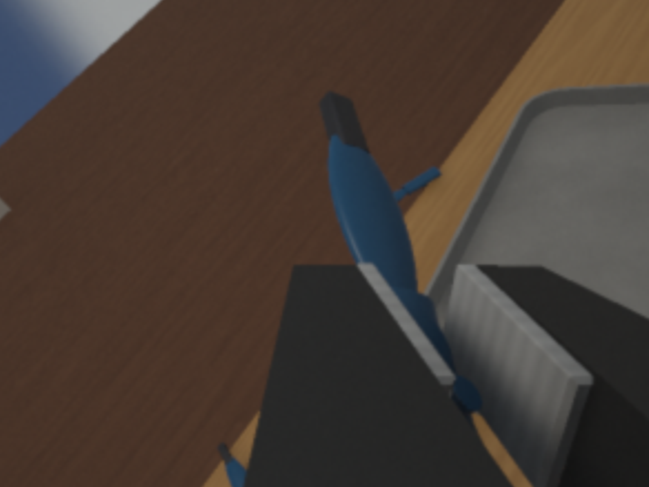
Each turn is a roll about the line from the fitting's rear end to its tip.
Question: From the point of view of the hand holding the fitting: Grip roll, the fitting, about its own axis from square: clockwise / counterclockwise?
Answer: Clockwise
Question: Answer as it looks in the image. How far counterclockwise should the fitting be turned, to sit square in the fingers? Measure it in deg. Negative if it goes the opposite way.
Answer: 22
